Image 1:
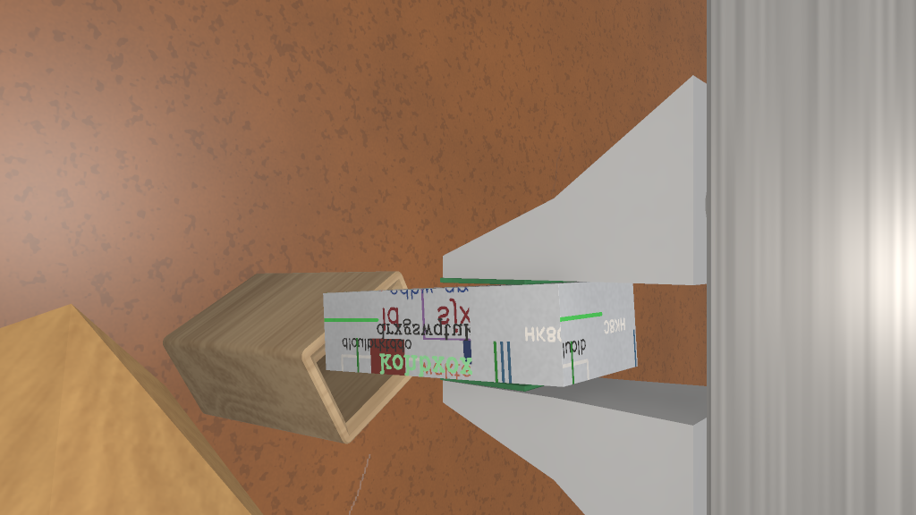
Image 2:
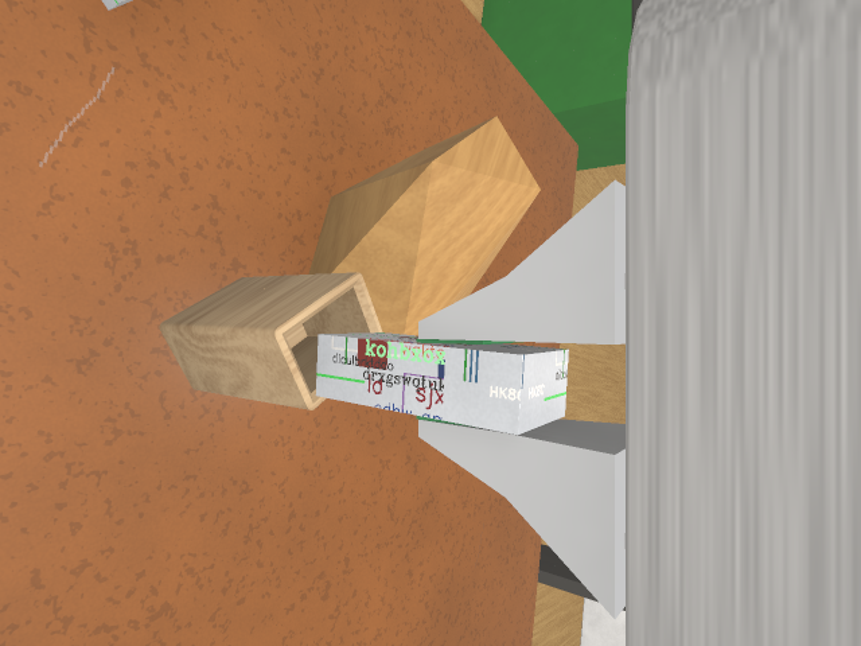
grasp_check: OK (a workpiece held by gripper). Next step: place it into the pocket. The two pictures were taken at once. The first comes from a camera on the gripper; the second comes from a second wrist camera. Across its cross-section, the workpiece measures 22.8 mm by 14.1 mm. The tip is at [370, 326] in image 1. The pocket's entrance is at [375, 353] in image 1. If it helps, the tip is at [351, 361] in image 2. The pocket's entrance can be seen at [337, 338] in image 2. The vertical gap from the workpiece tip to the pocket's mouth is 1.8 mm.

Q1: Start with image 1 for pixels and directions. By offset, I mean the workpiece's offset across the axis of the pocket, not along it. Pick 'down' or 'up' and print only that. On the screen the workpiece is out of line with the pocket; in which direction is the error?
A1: up
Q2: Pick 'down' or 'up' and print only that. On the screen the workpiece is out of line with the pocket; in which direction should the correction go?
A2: down
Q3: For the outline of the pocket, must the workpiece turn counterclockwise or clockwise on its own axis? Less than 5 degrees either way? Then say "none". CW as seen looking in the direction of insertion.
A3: Counterclockwise
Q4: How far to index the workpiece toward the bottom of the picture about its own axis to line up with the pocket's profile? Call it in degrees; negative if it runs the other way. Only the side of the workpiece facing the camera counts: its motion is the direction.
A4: 30
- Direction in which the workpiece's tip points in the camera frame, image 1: [-0.77, 0.06, 0.64]
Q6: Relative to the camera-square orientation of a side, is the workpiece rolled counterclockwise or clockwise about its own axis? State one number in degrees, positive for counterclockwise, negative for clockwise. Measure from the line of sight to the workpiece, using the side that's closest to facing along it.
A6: 5
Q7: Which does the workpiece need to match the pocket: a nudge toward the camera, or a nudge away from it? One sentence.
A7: It needs a nudge away from the camera.
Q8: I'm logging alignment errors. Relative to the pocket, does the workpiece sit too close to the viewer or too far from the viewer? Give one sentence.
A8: It sits too close to the viewer.
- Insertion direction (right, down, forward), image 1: [-0.78, 0.02, 0.62]
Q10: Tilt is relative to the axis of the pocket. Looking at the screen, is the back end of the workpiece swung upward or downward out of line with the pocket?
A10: upward
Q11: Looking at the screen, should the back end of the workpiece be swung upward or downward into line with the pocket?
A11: downward
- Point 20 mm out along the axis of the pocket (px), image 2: [401, 342]
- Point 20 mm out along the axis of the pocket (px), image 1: [452, 360]
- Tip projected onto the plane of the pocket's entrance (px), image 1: [363, 326]
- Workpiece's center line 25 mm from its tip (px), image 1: [469, 327]
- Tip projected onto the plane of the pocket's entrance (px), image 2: [346, 361]
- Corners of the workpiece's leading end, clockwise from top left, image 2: [318, 334], [382, 332], [380, 386], [315, 395]
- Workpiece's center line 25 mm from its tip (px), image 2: [436, 373]
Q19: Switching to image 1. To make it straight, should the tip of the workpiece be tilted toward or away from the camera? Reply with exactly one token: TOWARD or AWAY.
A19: TOWARD
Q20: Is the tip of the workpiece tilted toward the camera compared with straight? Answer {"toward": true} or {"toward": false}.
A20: {"toward": false}
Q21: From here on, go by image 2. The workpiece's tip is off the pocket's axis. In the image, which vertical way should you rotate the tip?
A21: Down
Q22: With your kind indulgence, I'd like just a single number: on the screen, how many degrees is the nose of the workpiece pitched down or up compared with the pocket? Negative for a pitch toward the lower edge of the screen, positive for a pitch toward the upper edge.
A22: +2°
